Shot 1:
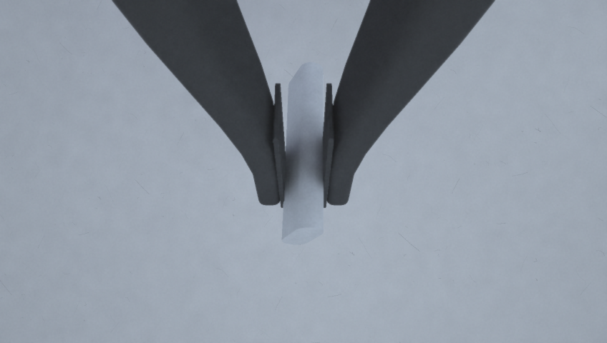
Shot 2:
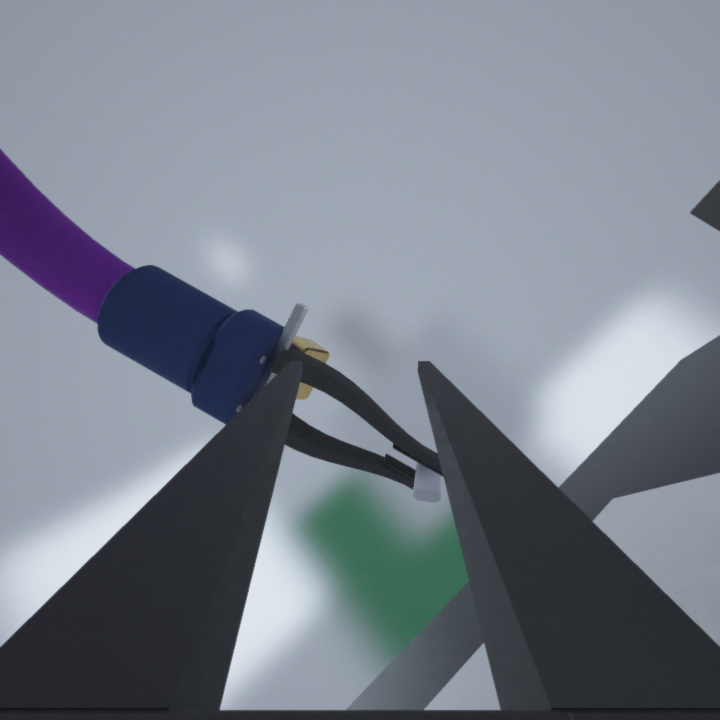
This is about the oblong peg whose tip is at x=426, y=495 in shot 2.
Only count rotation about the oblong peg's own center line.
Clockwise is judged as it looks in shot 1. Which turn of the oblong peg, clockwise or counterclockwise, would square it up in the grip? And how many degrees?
counterclockwise, 24°

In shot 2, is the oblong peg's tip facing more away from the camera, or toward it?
toward

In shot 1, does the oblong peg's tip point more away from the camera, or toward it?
away
